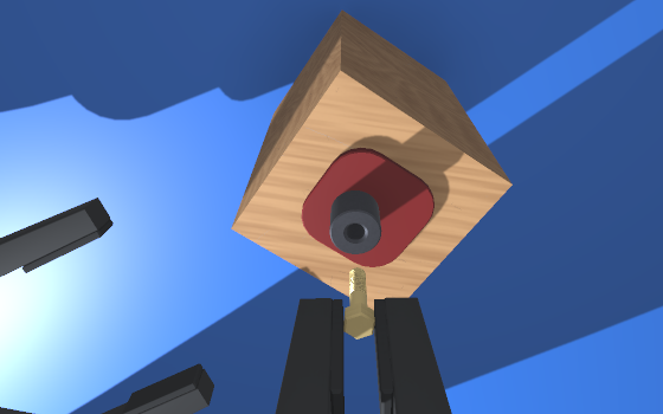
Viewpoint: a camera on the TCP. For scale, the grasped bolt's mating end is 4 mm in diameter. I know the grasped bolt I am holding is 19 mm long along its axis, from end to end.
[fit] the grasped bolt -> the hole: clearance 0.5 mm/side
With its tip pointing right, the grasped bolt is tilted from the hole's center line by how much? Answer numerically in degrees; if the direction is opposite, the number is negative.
0

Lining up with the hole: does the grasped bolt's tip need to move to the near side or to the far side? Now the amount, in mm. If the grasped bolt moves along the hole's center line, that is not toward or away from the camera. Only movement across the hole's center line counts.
near side, 1.6 mm

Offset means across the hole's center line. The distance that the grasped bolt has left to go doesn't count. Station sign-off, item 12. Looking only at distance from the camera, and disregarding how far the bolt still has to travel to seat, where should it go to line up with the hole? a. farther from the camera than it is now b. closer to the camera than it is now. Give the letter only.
b
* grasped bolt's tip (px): [357, 274]
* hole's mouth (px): [355, 233]
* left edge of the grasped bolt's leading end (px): [348, 274]
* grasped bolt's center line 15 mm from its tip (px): [358, 314]
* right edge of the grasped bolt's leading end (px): [365, 273]
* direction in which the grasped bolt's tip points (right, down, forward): [0.06, -0.41, 0.91]
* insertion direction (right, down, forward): [0.06, -0.41, 0.91]
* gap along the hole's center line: 16.3 mm
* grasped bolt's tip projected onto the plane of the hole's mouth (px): [355, 238]
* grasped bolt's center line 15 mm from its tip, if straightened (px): [358, 314]
